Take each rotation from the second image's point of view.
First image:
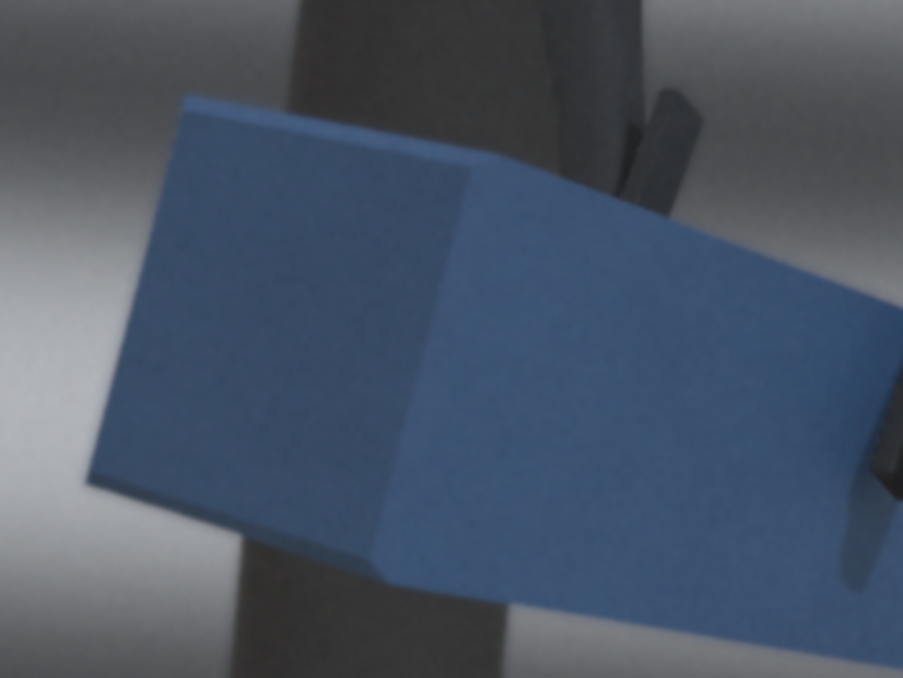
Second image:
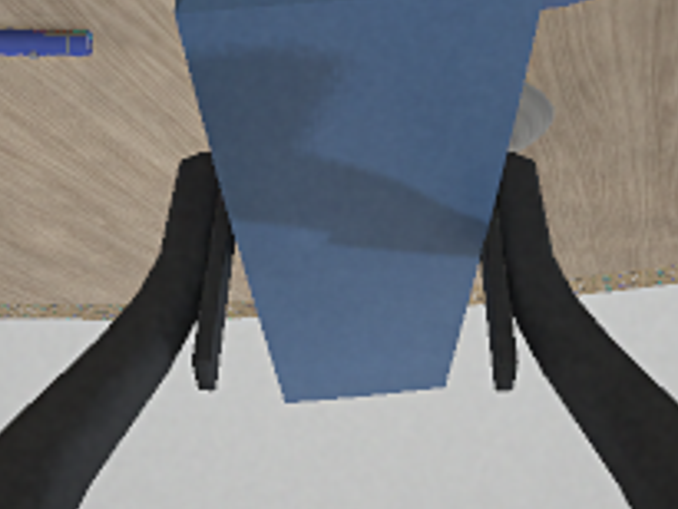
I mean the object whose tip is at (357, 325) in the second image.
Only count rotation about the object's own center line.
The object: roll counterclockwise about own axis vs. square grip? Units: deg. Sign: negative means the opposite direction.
6.1

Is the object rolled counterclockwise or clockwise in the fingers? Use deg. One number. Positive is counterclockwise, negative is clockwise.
6.1
